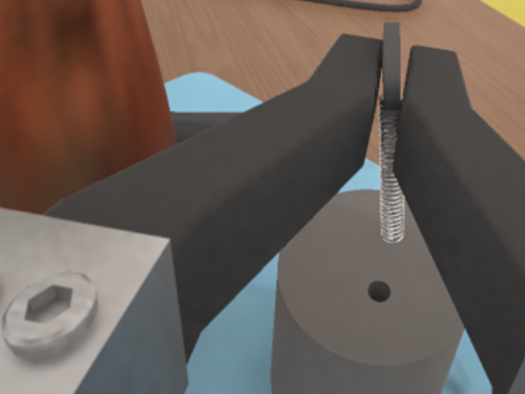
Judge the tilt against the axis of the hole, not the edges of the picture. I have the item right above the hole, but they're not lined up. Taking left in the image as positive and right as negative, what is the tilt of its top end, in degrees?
10°
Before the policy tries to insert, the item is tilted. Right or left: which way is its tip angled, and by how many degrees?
Right, 10 degrees
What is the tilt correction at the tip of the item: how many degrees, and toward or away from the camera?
5° away from the camera
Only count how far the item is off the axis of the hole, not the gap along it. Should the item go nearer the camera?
No
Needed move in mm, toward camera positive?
-3.1 mm
